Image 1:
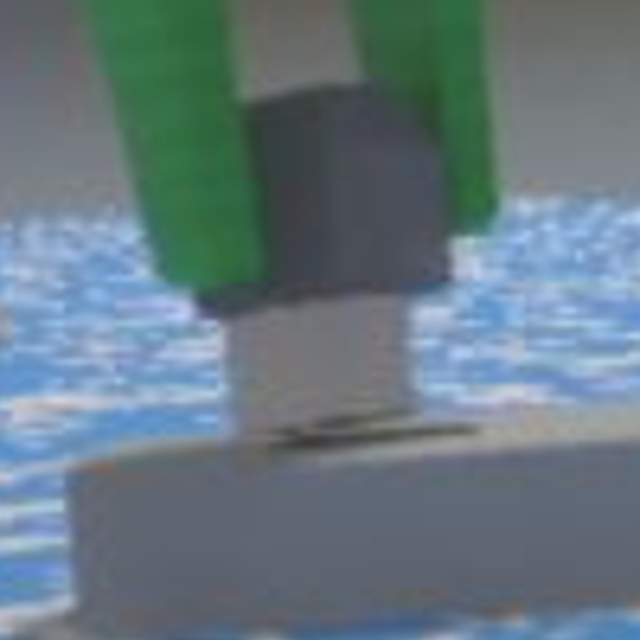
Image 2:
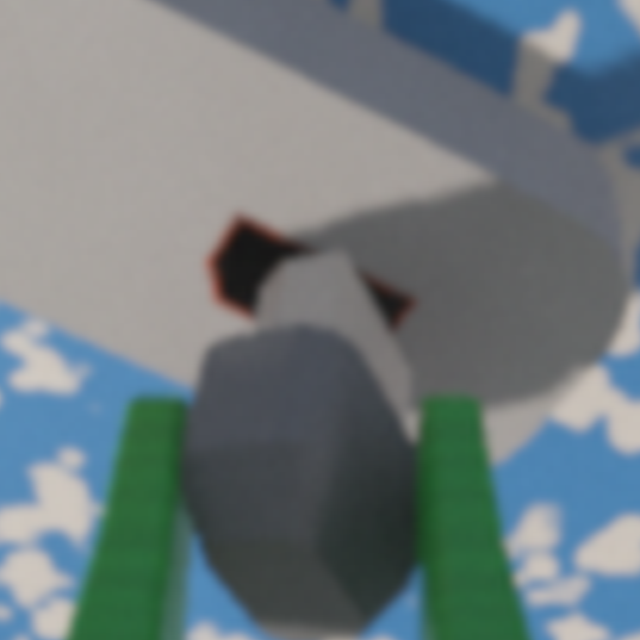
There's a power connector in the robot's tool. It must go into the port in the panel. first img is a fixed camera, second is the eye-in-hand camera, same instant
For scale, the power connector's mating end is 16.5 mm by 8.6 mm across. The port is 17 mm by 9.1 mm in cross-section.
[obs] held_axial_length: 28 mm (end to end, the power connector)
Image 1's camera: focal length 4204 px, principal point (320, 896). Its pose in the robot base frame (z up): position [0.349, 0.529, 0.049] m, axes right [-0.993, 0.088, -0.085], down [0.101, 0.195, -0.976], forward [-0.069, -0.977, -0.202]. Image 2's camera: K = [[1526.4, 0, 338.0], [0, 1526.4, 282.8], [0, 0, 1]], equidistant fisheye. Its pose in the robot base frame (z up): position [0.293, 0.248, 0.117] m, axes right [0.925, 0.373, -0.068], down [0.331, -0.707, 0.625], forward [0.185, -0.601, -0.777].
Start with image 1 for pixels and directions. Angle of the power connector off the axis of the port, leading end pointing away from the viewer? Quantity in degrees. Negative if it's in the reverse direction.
-9.1
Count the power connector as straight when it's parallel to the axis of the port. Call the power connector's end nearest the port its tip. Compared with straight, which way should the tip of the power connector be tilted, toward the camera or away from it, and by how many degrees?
Away from the camera, 9.1°
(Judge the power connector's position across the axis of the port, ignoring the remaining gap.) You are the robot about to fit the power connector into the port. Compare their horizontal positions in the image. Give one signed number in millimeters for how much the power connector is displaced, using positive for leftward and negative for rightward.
+3.4 mm
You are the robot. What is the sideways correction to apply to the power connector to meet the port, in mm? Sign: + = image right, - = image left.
+3.4 mm
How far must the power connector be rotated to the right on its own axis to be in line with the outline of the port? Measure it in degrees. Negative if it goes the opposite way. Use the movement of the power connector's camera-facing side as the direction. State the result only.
39.3
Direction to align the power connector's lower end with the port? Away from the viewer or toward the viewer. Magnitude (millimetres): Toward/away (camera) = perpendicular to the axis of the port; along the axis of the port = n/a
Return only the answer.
0.2 mm toward
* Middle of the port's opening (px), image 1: (375, 436)
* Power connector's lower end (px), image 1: (336, 425)
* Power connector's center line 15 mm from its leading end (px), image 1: (318, 251)
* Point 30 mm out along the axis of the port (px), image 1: (346, 85)
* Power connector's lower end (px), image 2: (334, 320)
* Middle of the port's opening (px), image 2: (302, 294)
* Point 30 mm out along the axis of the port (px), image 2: (267, 552)
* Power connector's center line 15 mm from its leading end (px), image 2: (310, 457)
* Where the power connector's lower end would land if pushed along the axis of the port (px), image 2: (335, 311)
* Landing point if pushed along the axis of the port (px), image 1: (337, 439)
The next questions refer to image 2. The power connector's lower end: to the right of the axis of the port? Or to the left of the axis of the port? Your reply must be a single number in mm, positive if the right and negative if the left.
3.0
